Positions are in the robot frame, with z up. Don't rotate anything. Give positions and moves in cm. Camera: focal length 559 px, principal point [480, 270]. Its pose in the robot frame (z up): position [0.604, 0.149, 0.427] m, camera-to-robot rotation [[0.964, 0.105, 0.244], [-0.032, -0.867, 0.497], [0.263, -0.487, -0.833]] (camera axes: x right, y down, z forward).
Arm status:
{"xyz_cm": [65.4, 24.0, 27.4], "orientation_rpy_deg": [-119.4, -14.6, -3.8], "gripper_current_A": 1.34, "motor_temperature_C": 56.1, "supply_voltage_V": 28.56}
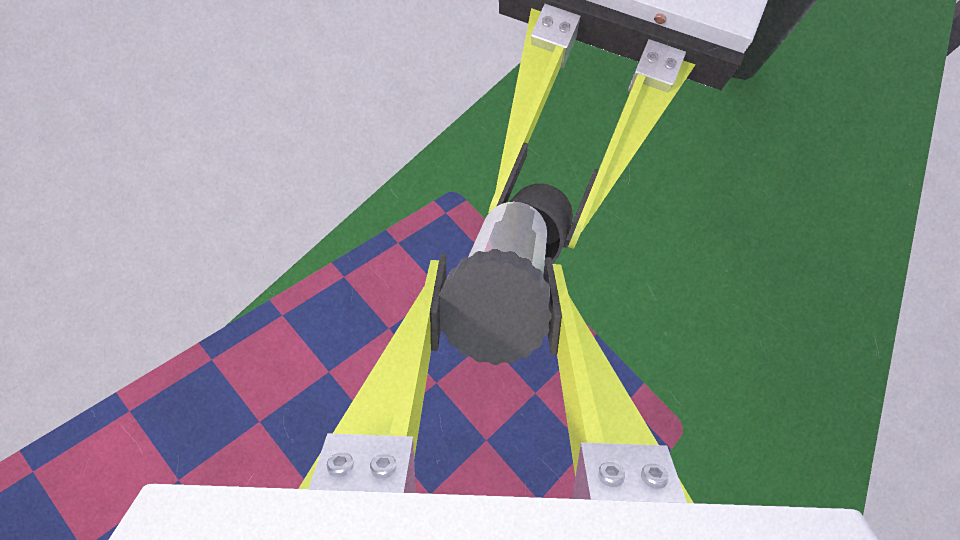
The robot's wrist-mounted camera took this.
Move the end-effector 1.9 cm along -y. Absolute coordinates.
[65.4, 22.1, 27.4]

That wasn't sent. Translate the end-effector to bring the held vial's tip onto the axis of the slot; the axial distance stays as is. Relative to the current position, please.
[0.5, -0.3, 0.0]
